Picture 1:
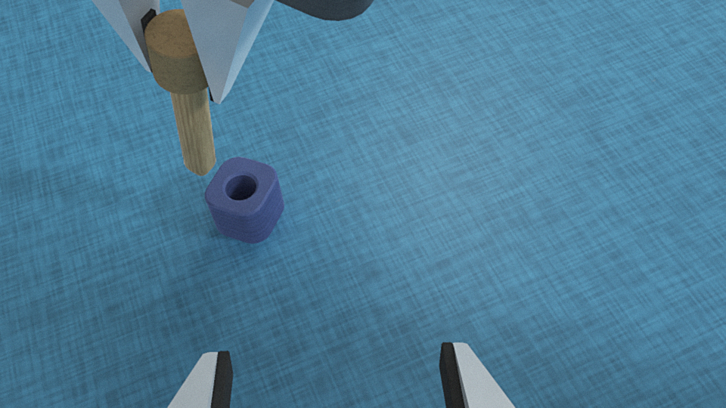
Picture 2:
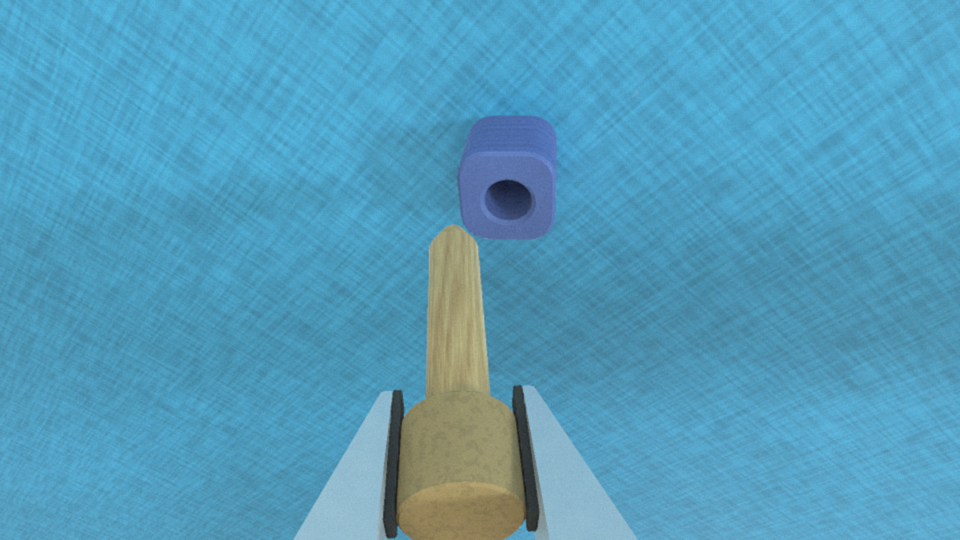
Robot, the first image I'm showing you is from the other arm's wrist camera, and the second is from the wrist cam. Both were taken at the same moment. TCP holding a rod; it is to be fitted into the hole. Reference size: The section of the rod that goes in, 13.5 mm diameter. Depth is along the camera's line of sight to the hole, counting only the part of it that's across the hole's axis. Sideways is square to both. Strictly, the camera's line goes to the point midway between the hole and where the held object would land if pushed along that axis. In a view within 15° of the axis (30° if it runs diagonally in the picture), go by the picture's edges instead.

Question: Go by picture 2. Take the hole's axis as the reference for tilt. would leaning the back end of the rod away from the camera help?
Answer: yes
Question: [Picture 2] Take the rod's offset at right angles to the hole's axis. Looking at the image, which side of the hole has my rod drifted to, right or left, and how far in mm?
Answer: Left, 13.6 mm
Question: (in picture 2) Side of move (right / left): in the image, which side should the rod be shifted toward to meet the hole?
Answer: Right
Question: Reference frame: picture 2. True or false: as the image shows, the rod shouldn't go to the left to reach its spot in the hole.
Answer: True
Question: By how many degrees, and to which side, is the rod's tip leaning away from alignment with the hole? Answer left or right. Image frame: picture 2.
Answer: 9 degrees, left
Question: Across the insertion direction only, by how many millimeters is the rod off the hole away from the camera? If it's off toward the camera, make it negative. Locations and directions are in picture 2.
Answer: +7.2 mm
